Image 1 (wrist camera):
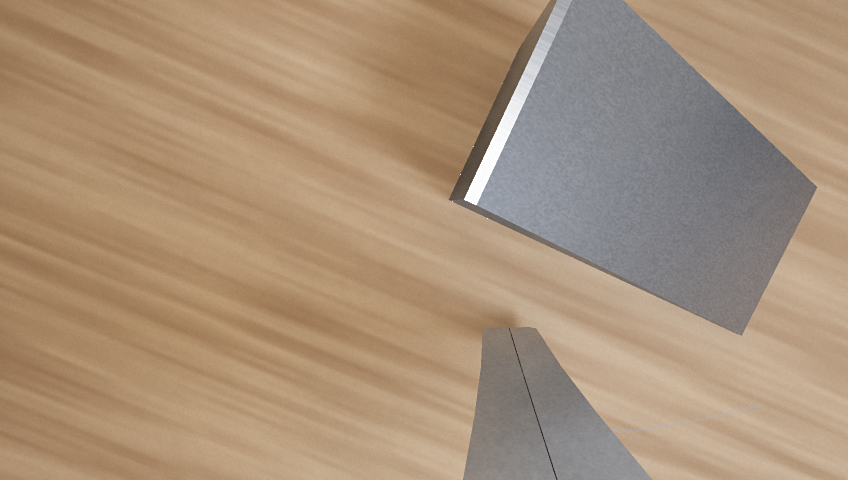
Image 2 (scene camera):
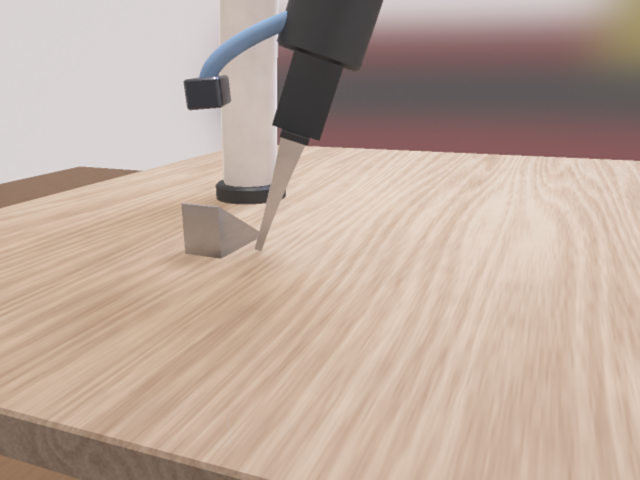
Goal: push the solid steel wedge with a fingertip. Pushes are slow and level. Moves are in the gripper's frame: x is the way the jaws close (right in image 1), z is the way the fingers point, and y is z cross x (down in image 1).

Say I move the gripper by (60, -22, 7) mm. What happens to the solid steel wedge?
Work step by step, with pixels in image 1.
The push goes from (507, 337) to (766, 234).
In image 1, it goes mostly right.
The center of mass is at (609, 169). Projected to the push's height, it's at (592, 172).
The push's line passes below the center of mass.
Pushing right, below the center of mass, turns it counterclockwise.
Answer: It slides, and turns counterclockwise by about 25° (seen from above).
